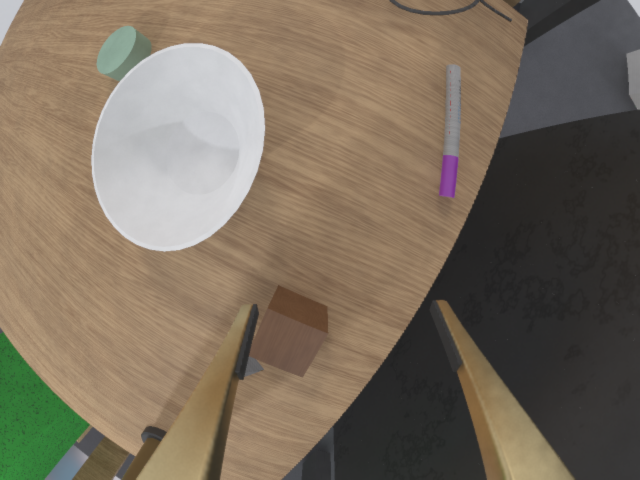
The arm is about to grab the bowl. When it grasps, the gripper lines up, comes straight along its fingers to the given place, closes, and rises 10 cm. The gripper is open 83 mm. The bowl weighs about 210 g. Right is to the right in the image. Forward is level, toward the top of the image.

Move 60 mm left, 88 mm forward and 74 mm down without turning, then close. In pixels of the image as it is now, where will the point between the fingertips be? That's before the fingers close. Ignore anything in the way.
[254, 144]

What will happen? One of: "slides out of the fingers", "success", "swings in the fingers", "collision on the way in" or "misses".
swings in the fingers

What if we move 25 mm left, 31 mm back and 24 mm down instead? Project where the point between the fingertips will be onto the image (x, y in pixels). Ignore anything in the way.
[299, 336]

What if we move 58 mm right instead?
[459, 303]
